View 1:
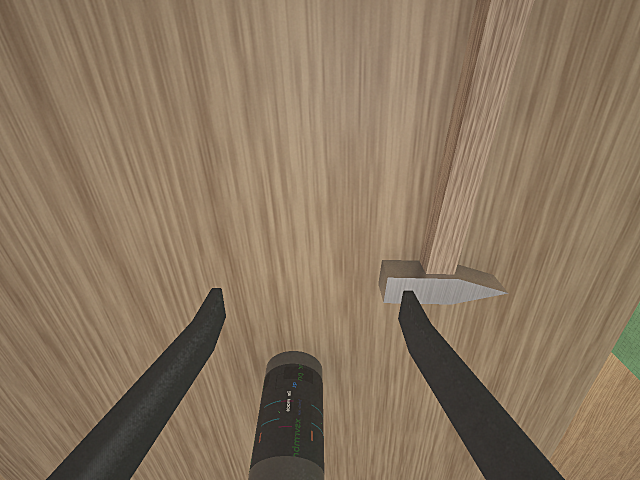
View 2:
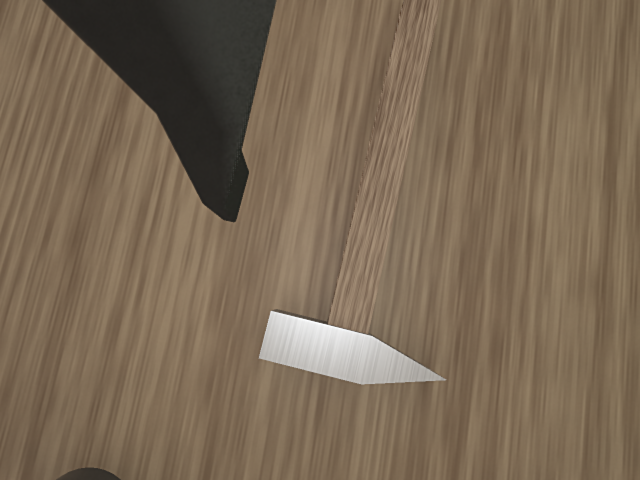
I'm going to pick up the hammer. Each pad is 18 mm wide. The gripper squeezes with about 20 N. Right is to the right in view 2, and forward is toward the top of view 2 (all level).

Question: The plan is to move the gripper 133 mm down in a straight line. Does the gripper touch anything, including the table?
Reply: Yes.
